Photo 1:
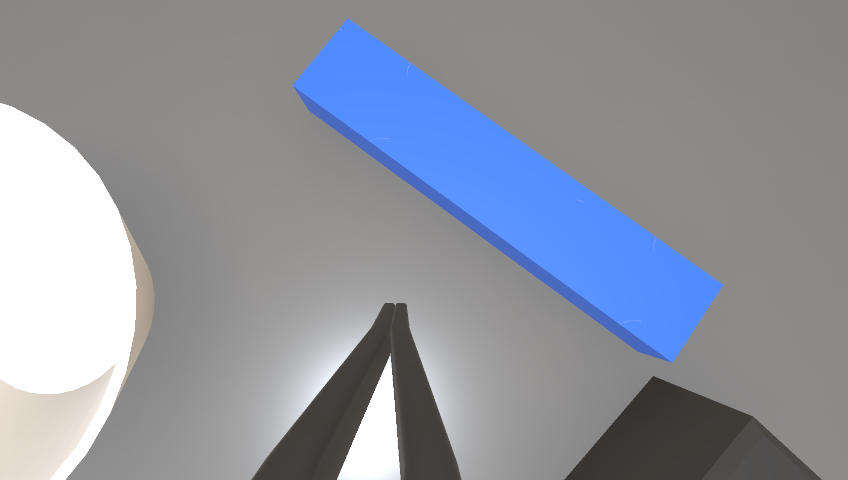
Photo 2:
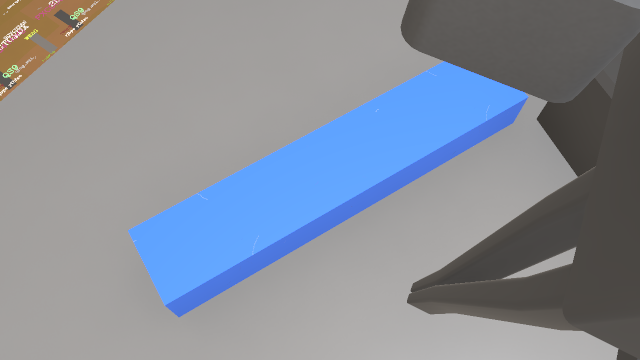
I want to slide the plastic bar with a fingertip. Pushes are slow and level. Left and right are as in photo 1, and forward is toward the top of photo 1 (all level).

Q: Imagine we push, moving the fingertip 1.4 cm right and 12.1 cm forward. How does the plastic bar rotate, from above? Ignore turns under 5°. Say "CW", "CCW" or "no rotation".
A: CW
